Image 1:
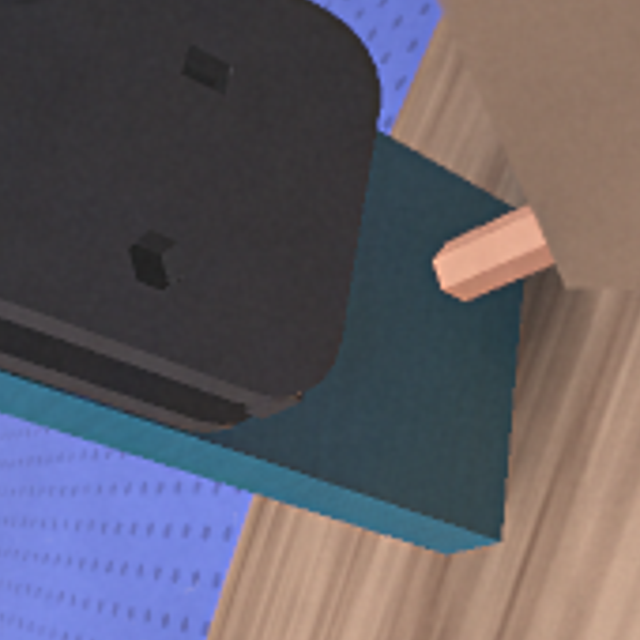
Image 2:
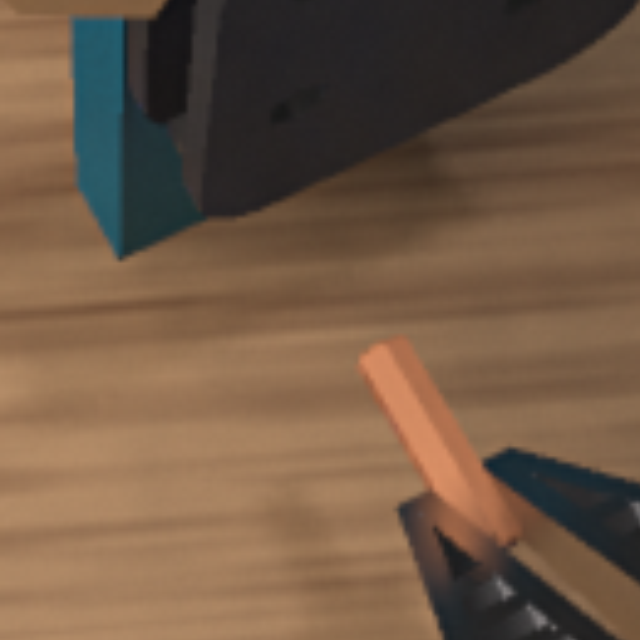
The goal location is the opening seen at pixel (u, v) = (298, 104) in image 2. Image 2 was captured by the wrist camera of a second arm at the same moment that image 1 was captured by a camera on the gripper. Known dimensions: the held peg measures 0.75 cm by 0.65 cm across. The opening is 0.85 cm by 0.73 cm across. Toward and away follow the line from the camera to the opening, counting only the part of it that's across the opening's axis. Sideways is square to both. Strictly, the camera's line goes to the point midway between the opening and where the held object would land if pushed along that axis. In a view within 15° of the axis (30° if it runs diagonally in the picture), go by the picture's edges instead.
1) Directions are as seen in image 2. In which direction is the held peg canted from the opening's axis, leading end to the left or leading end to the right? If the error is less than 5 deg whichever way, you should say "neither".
neither

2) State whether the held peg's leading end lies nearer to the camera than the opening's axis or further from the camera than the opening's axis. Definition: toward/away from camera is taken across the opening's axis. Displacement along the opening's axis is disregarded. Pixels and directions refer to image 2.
Further

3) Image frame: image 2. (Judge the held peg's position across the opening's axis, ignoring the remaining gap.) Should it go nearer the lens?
Yes

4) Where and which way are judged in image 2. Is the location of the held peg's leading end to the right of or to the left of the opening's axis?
Left
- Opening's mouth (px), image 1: (157, 261)
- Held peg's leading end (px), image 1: (453, 273)
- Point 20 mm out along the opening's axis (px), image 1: (242, 198)
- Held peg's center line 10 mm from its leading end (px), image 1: (511, 246)
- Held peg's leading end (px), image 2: (378, 348)
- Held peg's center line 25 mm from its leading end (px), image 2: (480, 521)
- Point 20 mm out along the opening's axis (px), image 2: (383, 247)
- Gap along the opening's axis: 23.2 mm
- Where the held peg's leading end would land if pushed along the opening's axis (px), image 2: (289, 195)
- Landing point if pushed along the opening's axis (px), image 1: (340, 328)

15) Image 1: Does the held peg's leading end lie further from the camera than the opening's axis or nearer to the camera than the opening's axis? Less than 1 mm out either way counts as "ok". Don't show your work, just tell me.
Further

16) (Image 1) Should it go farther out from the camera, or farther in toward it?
Farther in toward the camera, 20.1 mm.
